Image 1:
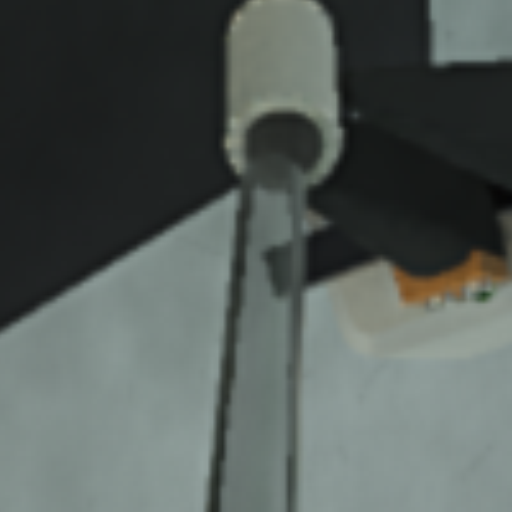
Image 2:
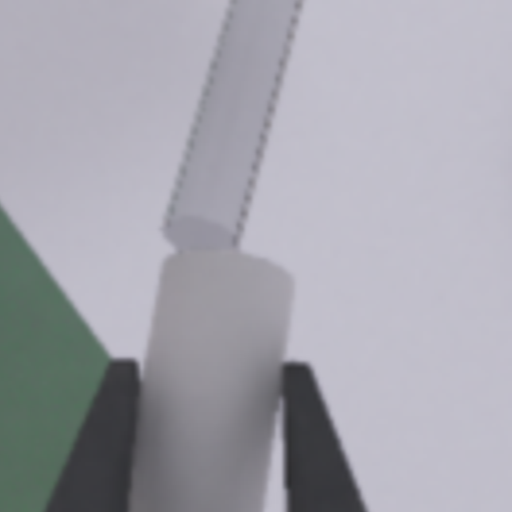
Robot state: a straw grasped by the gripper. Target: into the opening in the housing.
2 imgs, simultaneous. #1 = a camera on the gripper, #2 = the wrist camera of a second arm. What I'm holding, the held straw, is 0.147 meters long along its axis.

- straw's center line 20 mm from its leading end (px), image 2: (237, 104)
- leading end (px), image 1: (272, 185)
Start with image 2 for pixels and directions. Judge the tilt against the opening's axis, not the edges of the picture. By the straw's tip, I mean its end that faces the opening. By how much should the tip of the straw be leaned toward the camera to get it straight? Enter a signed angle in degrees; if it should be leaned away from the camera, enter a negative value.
-11°
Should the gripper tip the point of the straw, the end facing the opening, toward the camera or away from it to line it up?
Away from it
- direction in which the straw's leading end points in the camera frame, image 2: [-0.21, 0.74, -0.64]
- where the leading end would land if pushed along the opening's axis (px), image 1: (272, 177)
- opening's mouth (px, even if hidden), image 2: (229, 272)
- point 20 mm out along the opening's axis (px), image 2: (253, 121)
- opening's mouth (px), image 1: (283, 145)
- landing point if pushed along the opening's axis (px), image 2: (197, 256)
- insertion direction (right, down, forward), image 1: [-0.04, -0.50, 0.87]
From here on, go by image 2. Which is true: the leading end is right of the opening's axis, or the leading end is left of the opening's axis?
left
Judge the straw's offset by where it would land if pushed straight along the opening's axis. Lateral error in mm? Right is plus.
-4 mm
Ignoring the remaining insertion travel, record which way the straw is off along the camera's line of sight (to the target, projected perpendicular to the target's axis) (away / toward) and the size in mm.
Toward, 4 mm
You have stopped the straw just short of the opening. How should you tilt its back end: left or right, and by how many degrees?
Left, 5°
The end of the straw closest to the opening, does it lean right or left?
It leans left.
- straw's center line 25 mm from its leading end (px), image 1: (268, 247)
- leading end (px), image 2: (200, 238)
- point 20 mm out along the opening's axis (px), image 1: (284, 219)
